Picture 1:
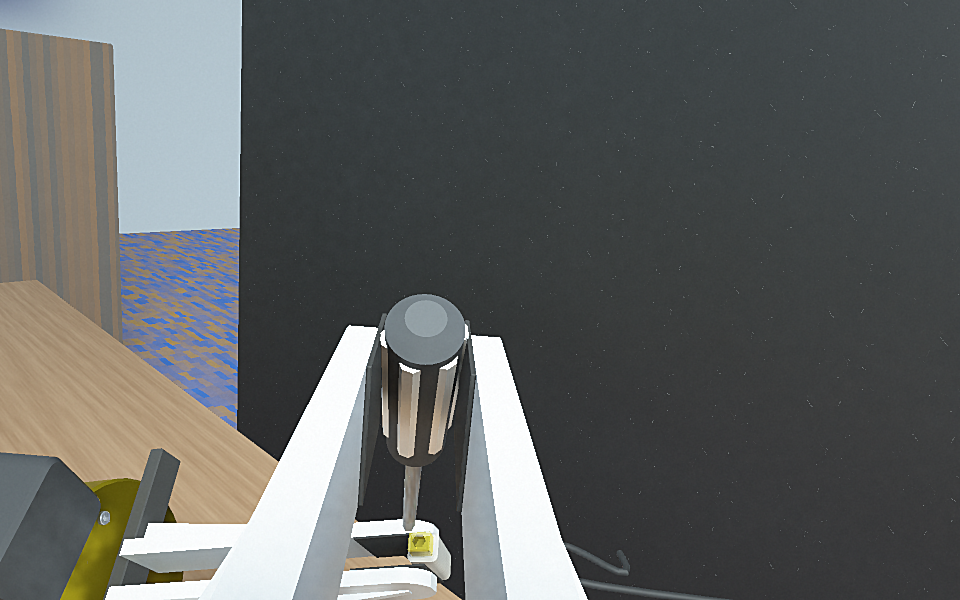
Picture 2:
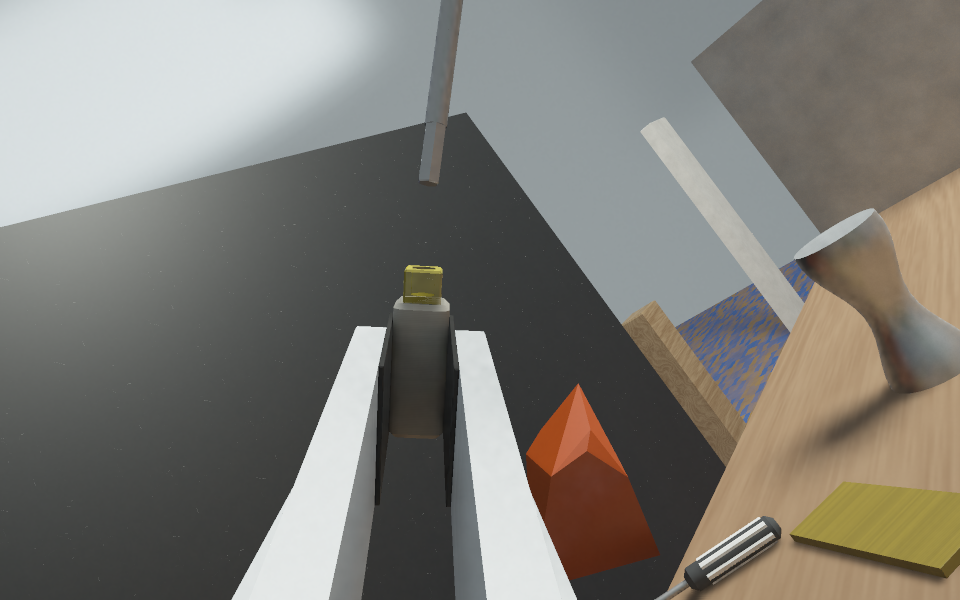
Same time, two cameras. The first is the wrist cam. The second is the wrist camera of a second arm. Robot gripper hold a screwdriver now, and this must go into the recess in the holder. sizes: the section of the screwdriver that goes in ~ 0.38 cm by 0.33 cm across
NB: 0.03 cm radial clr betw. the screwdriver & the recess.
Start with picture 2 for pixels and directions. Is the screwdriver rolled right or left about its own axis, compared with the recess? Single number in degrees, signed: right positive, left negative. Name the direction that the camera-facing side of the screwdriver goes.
4
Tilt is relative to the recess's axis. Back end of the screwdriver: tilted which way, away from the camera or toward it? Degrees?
Away from the camera, 15°
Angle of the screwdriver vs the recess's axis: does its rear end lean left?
no
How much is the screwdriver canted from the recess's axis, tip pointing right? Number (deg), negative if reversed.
-5
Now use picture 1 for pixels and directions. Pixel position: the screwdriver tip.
[408, 525]
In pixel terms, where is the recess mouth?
[418, 540]
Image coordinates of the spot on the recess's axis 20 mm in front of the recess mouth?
[403, 519]
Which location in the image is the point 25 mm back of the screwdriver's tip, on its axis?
[410, 502]
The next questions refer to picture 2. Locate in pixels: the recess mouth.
[424, 268]
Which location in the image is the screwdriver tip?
[428, 183]
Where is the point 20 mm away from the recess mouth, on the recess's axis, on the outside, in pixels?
[429, 147]
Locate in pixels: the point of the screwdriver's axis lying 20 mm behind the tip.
[443, 69]
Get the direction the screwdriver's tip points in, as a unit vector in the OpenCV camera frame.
[-0.12, 0.99, -0.12]
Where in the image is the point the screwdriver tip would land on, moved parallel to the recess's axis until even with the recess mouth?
[424, 267]
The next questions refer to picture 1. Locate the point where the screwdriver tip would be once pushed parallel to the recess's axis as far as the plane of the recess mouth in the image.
[419, 540]
